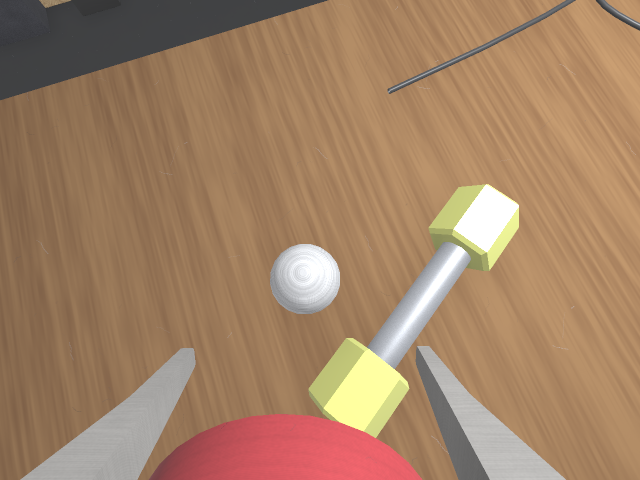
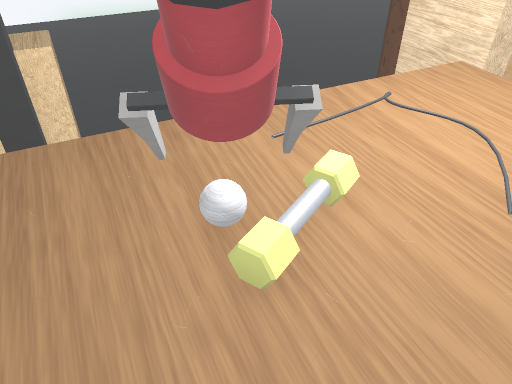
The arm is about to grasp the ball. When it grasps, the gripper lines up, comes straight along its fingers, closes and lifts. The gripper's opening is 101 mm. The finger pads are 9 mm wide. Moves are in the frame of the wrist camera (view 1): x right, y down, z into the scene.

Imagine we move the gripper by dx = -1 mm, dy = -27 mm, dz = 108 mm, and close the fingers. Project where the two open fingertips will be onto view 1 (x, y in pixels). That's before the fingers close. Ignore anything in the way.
[242, 275] and [376, 273]

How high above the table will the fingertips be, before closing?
26 mm

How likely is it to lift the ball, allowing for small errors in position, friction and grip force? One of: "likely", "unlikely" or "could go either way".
likely
